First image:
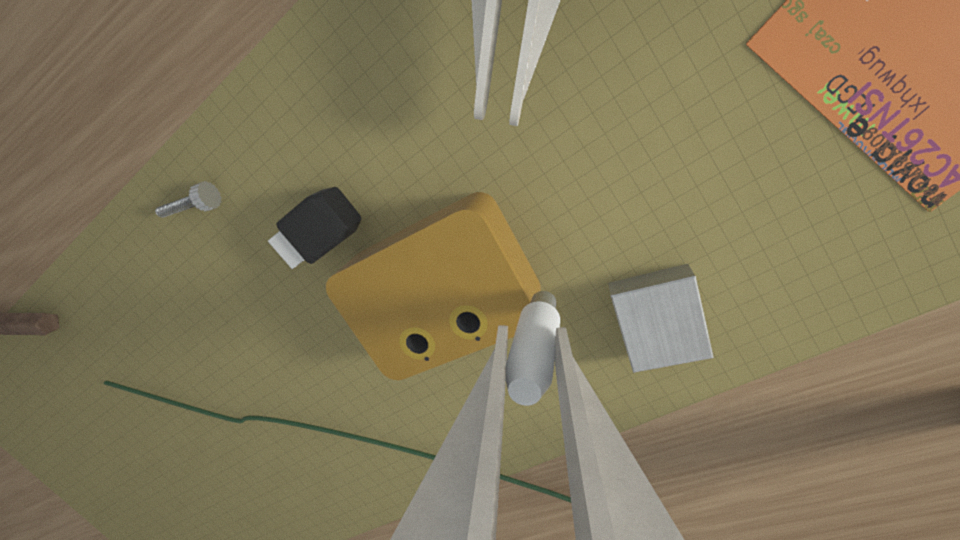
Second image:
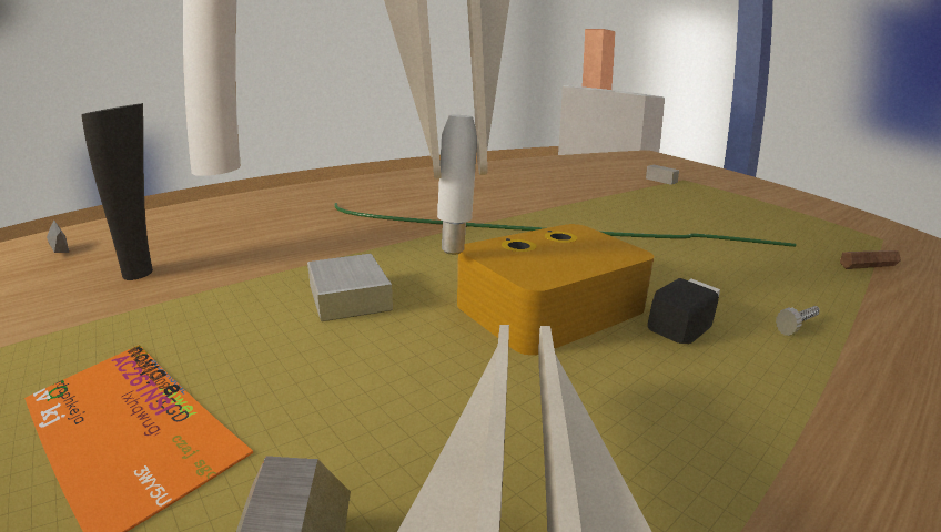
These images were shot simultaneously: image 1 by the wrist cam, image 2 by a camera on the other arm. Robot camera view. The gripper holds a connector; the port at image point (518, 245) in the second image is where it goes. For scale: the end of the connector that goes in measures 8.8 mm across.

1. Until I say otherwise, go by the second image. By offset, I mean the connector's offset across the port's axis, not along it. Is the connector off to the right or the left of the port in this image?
The left
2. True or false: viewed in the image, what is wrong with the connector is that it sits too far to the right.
False
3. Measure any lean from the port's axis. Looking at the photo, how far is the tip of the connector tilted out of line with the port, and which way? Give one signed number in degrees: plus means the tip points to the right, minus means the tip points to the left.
-2°
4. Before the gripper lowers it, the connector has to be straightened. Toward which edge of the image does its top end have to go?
Left
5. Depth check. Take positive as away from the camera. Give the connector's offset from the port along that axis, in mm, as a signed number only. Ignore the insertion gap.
-16.2
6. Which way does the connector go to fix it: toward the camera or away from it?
Away from the camera, 16.2 mm.
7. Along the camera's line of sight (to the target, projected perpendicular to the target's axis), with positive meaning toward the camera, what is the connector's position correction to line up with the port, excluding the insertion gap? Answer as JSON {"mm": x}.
{"mm": -16.2}
